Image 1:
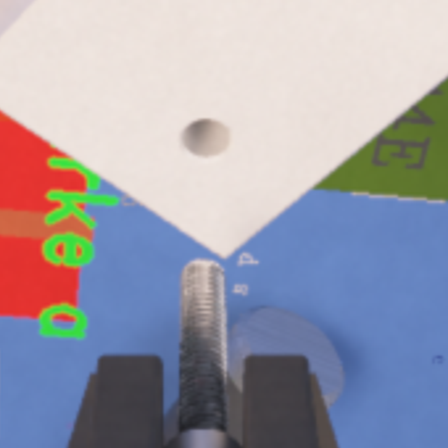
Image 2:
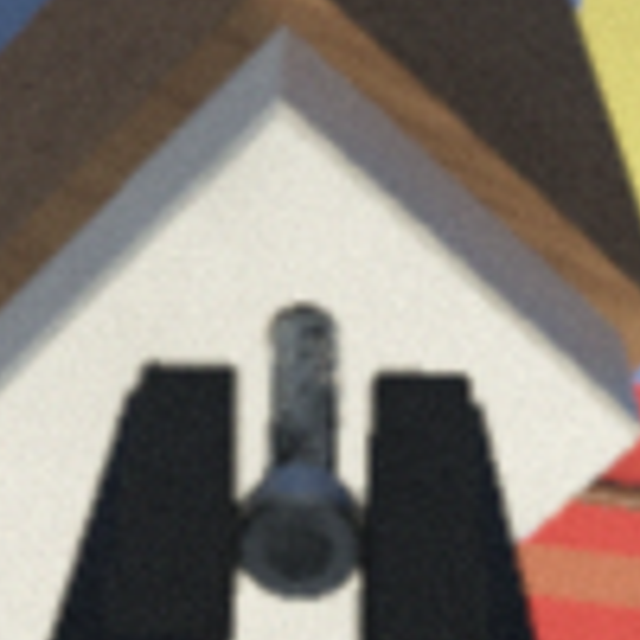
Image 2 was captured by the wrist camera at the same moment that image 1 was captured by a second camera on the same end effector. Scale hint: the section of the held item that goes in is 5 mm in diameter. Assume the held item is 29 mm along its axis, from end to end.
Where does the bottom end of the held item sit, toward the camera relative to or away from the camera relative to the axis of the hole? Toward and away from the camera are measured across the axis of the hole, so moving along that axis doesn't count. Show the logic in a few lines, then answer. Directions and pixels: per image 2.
Image 2: tip at (306, 342), hole at (301, 336)
Image 1: tip at (203, 274), hole at (206, 140)
Let g be the gap along the axis, d the offset away from image 2's camera, and s the offset to the right in image 2
s ≈ 0.4 mm
In image 2 it looks 0.4 mm out along the axis: 0.43 g + 0.9 d = 0.4
In image 1 it looks 14.8 mm out along the axis: 0.61 g - 0.79 d - 0.01 s = 14.8
Solving: g = 15.3 mm, d = -6.9 mm
So: Toward
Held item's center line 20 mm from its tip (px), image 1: (203, 415)
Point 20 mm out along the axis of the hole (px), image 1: (206, 256)
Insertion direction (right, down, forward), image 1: [0.00, -0.61, 0.80]
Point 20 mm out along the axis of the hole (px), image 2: (296, 459)
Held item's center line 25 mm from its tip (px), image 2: (300, 521)
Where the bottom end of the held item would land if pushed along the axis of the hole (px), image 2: (310, 256)
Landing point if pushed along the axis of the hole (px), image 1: (203, 186)
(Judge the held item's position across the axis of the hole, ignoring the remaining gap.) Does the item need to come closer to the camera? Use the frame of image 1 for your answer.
Yes.
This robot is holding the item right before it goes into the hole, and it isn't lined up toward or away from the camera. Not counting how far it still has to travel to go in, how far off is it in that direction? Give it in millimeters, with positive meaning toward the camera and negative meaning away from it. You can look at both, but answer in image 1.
-6.9 mm
